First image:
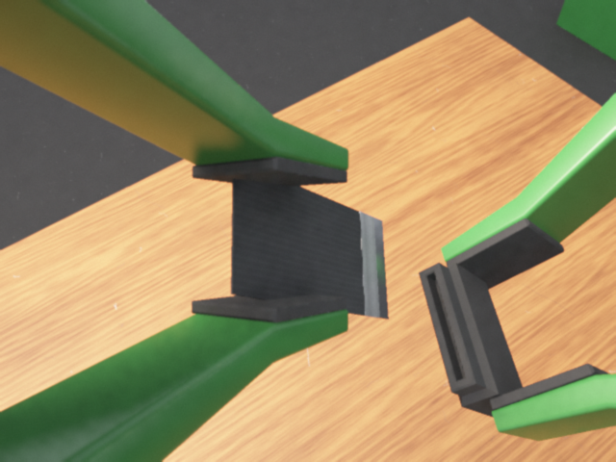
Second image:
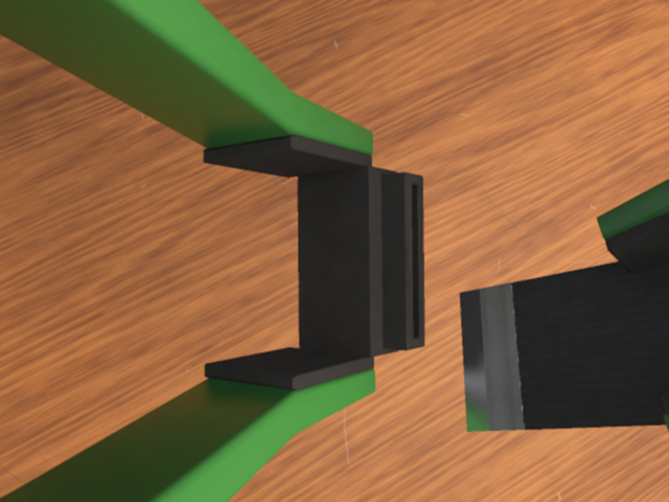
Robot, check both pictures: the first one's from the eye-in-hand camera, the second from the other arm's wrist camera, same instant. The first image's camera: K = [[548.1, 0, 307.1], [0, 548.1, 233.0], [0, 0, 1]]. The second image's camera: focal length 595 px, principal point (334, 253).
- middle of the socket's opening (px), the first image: (443, 323)
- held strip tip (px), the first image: (384, 269)
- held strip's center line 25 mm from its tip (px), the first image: (321, 250)
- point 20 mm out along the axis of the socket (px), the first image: (392, 296)
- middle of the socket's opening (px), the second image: (416, 261)
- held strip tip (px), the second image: (464, 359)
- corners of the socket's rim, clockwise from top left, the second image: (412, 183), (419, 185), (420, 337), (414, 338)
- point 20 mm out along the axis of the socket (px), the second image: (535, 259)
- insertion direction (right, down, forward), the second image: [-0.78, 0.02, 0.62]
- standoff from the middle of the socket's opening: 3.8 mm
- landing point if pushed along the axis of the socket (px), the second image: (444, 357)
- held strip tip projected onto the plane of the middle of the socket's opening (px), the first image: (392, 274)
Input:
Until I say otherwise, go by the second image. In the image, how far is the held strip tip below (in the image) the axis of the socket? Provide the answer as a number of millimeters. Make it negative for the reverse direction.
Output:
16.3
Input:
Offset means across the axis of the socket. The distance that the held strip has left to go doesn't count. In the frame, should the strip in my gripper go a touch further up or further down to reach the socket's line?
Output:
up
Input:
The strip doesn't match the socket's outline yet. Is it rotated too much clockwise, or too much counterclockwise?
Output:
It's rotated too much clockwise.
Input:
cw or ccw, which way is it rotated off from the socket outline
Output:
cw
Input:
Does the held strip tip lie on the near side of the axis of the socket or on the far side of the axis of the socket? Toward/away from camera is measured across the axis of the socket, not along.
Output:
far side
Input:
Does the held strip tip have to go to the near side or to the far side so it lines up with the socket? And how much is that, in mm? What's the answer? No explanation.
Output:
10.9 mm to the near side
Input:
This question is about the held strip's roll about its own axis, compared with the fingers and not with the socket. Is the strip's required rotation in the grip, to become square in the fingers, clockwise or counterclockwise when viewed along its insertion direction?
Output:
Clockwise
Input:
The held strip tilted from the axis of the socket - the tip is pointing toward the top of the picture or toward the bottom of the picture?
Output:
down
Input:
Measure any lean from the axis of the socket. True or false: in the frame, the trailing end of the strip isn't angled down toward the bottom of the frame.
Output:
True
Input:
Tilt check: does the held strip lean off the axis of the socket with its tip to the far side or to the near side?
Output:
far side
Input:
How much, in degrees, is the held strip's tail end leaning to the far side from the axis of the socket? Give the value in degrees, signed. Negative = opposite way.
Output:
-2
